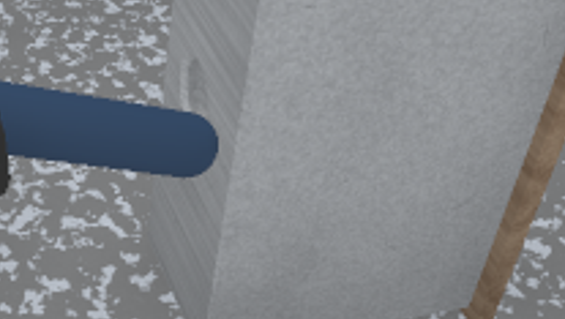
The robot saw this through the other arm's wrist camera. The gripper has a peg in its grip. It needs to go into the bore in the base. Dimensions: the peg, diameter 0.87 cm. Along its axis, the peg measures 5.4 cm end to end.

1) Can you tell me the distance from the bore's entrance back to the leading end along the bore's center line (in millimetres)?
8.0
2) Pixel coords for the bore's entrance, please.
(193, 94)
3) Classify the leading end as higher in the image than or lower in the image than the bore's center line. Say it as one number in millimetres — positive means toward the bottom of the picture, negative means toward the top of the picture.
8.2
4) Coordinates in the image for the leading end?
(213, 149)
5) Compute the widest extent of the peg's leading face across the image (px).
30
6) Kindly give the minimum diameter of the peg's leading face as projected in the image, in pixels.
15
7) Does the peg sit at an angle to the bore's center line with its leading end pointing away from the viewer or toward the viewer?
Away
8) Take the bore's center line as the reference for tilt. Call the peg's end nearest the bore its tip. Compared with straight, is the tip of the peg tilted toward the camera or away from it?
The tip is tilted 12° away from the camera.
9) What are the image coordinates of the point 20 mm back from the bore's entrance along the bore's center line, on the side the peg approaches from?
(71, 109)
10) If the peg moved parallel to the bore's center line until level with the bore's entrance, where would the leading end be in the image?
(268, 141)
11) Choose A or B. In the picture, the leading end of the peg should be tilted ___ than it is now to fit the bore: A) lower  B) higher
B
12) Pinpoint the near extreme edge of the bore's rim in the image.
(205, 92)
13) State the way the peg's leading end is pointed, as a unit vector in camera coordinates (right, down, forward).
[0.87, 0.13, 0.48]
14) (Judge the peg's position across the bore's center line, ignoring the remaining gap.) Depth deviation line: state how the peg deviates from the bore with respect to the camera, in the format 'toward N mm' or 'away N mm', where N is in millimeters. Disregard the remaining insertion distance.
toward 28.1 mm
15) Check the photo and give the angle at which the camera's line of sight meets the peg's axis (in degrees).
59
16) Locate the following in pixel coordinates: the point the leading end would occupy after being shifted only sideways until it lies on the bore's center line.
(145, 100)
